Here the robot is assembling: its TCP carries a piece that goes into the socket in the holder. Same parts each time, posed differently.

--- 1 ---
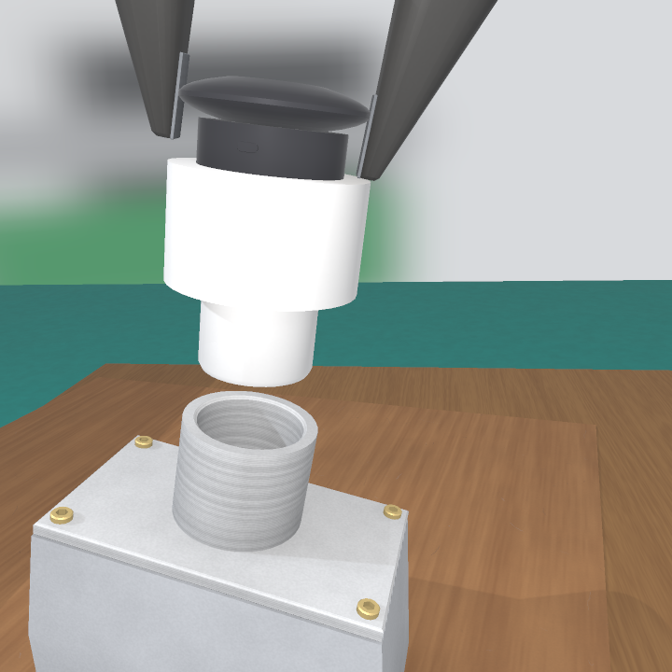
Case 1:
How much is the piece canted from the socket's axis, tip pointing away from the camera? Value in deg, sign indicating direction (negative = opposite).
-2
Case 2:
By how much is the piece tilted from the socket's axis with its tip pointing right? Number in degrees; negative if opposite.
4
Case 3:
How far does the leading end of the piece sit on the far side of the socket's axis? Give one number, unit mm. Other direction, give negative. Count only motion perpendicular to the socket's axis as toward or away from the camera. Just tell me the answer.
-16
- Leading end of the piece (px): (255, 365)
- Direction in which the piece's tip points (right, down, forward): [-0.11, 0.95, 0.30]
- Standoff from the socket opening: 25 mm

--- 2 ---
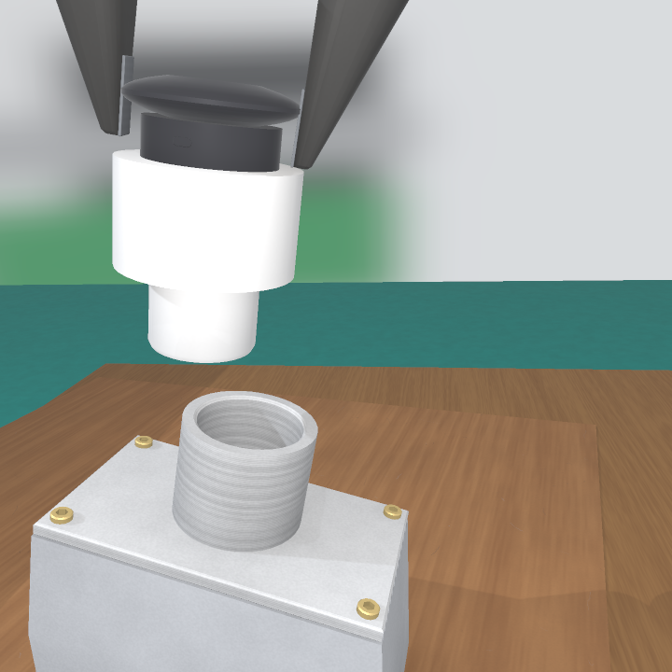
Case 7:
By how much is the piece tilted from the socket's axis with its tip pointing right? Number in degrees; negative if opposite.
4
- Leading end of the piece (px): (202, 343)
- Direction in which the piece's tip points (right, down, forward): [-0.11, 0.94, 0.33]
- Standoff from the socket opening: 23 mm

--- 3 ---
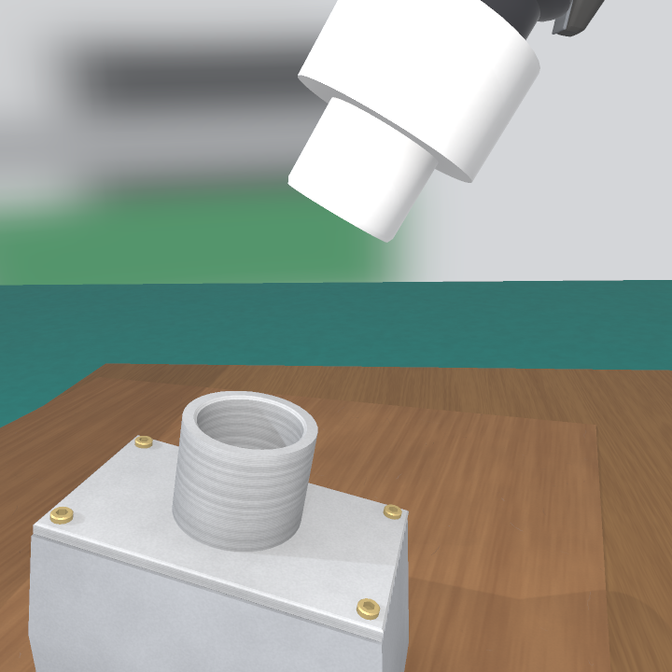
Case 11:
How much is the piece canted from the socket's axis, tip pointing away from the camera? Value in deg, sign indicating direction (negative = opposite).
-5
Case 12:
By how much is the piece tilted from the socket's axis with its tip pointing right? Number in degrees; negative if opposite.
-20
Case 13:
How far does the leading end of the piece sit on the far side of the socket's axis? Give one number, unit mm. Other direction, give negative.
-14
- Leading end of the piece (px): (338, 213)
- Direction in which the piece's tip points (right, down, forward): [-0.50, 0.84, 0.20]
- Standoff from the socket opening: 70 mm

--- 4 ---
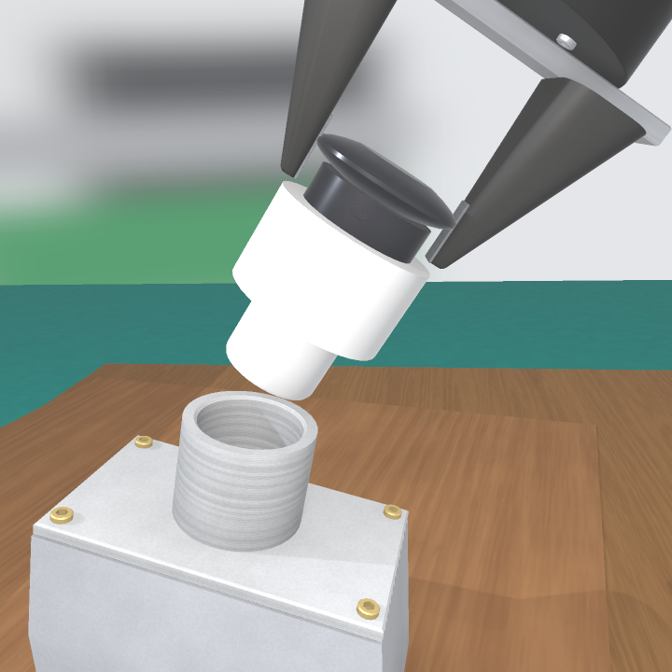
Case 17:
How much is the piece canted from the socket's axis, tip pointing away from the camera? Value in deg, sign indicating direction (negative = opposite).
1
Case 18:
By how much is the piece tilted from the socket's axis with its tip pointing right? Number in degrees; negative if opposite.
-21
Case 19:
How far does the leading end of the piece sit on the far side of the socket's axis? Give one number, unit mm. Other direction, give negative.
8
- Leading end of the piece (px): (268, 370)
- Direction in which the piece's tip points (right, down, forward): [-0.52, 0.80, 0.29]
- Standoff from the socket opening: 14 mm
